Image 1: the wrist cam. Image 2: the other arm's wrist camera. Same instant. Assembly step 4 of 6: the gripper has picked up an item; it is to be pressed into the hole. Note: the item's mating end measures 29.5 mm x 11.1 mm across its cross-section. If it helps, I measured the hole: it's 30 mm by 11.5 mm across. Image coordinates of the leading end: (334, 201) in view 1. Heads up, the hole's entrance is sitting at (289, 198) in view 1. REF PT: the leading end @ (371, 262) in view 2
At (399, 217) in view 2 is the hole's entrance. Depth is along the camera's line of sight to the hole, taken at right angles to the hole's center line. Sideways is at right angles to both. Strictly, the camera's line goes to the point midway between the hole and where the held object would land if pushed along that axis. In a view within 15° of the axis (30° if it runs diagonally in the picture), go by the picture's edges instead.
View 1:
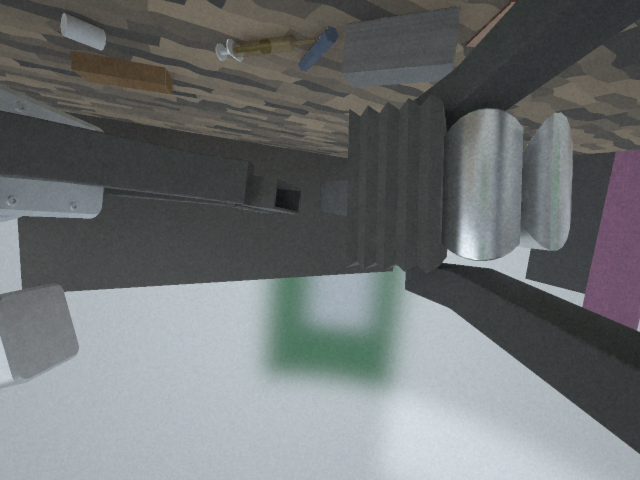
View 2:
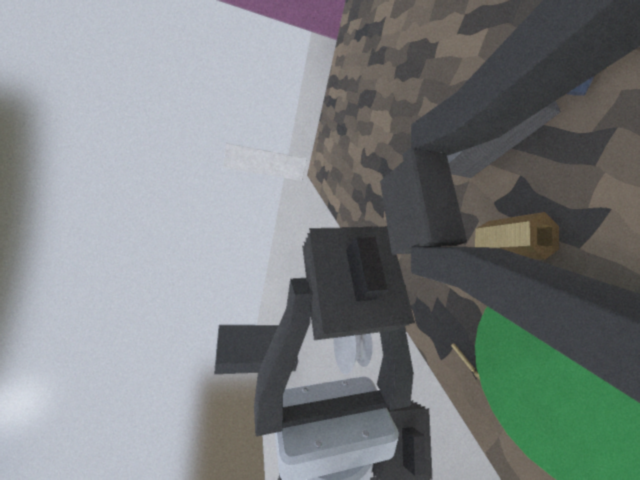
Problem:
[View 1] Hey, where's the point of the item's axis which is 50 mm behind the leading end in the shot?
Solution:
(463, 196)
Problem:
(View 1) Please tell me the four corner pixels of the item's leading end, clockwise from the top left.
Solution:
(320, 183), (345, 193), (345, 215), (319, 210)
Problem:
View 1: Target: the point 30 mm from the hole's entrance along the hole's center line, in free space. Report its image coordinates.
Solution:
(347, 204)
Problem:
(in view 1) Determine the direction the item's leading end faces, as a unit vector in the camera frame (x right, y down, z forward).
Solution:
[-0.90, -0.02, 0.43]
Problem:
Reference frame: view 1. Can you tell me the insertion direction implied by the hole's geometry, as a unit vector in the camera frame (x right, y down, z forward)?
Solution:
[-0.95, -0.14, 0.27]
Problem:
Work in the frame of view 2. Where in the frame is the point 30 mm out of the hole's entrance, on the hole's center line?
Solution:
(365, 237)
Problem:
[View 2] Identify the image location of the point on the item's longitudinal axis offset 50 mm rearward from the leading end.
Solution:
(343, 290)
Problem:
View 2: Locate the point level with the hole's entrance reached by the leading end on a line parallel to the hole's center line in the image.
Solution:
(404, 249)
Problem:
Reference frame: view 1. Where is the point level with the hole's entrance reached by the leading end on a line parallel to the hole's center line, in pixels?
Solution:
(277, 195)
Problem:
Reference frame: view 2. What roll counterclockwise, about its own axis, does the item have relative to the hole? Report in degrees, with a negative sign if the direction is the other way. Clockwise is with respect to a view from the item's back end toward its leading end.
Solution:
0
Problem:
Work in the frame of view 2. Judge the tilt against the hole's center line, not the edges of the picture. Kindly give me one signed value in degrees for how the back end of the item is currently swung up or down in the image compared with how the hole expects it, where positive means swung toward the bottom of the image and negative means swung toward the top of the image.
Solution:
+11°
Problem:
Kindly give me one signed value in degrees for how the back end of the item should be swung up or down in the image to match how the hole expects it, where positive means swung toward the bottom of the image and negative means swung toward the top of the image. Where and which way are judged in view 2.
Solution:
-11°
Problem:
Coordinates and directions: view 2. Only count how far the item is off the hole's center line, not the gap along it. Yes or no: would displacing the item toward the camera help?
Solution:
No
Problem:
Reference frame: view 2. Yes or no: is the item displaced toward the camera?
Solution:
Yes
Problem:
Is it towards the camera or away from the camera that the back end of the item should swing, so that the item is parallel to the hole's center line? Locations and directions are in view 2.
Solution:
towards
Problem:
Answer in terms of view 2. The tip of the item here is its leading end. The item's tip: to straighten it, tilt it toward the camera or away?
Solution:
Away, by 3°.
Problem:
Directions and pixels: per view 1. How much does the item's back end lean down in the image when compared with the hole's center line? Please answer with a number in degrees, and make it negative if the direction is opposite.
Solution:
-7
